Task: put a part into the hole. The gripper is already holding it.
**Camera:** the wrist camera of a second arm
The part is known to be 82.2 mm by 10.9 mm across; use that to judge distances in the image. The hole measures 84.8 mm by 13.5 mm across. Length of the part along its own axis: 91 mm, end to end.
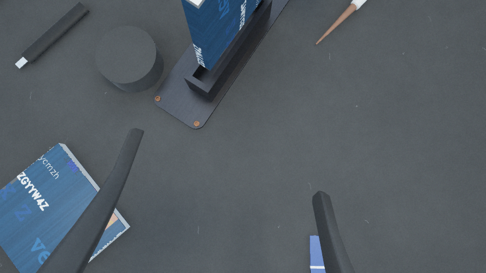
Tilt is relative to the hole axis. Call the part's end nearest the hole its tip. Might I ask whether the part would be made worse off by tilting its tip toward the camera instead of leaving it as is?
No
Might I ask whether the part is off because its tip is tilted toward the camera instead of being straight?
No
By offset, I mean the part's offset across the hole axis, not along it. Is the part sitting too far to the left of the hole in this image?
No
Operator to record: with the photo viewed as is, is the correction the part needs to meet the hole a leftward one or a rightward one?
Leftward
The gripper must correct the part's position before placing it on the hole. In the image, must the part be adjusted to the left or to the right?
To the left
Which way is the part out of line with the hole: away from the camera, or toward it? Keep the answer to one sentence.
It is out of line away from the camera.
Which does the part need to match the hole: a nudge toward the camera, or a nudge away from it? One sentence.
It needs a nudge toward the camera.
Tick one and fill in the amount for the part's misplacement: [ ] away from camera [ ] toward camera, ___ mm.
Away from camera, 6.7 mm
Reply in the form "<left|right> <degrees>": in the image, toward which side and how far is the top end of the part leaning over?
right 3
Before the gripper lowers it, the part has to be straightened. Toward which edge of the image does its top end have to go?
Left
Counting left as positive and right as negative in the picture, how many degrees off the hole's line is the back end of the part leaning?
-3°
